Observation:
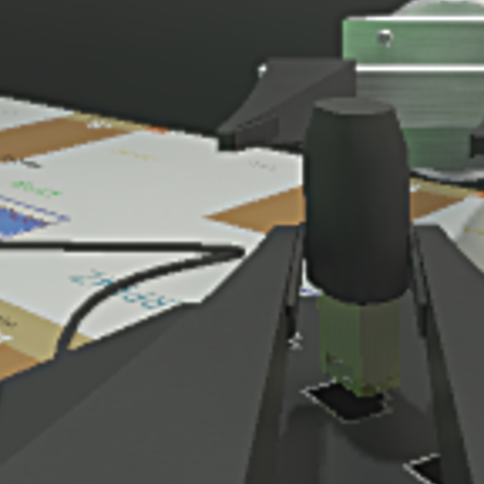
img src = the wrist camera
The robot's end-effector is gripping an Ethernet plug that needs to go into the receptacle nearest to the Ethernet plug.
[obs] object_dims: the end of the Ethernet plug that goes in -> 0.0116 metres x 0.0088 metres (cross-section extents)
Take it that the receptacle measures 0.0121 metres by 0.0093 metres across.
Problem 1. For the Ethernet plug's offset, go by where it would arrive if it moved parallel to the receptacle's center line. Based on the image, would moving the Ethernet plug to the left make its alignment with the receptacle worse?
No

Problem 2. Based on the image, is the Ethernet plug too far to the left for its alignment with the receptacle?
No

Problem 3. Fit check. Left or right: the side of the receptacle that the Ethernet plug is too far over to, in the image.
Right

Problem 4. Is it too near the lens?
No

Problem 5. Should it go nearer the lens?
Yes

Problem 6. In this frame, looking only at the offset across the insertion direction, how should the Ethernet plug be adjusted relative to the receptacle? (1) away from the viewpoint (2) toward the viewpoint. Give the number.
2
